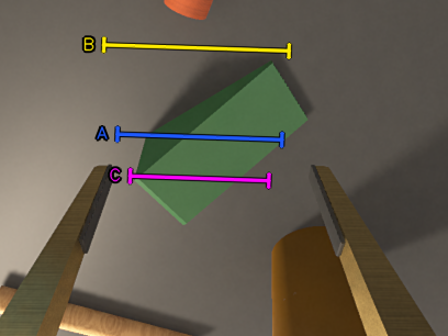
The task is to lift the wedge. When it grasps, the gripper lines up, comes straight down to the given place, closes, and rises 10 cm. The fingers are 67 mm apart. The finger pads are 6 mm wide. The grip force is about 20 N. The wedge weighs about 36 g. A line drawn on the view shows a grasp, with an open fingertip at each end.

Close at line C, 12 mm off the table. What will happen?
It slips out as the fingers close.
